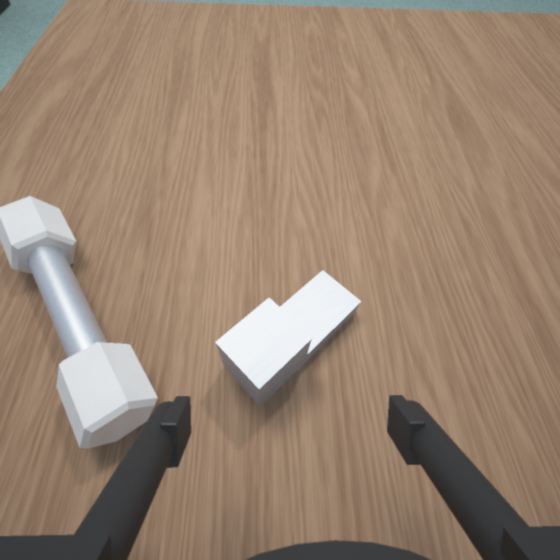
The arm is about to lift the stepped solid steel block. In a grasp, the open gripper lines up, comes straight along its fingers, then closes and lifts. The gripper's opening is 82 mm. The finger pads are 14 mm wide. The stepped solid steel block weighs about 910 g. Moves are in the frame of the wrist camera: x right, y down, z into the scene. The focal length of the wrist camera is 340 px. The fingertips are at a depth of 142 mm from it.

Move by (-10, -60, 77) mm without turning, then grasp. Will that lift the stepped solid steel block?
No.

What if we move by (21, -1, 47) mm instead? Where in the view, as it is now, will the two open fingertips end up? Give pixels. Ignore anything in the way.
(252, 378) and (398, 378)

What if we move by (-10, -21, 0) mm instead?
(168, 364) and (364, 364)

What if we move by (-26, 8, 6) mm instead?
(134, 427) and (324, 425)
